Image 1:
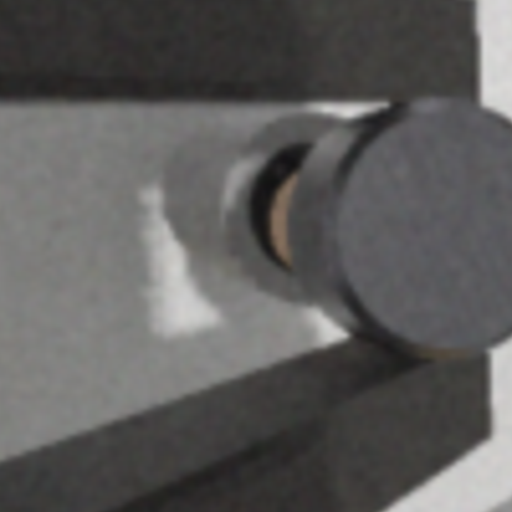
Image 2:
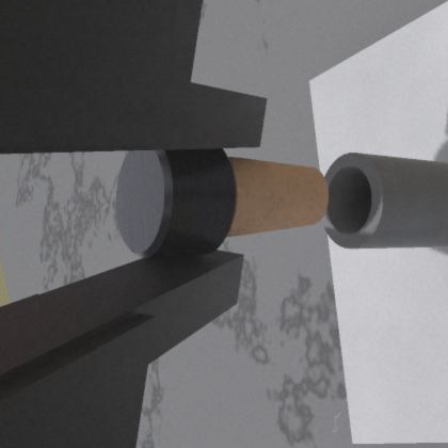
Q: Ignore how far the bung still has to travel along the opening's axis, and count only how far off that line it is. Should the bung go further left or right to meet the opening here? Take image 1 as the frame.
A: right
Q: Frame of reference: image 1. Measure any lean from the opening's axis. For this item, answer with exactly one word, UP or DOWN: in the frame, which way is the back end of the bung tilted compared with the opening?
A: UP
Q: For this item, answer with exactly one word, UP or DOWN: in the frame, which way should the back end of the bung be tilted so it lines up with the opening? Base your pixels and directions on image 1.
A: DOWN
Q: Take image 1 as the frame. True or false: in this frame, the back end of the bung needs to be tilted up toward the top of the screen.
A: False
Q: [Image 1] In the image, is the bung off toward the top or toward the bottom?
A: Bottom
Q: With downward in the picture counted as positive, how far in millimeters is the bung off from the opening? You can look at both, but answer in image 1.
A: +1 mm
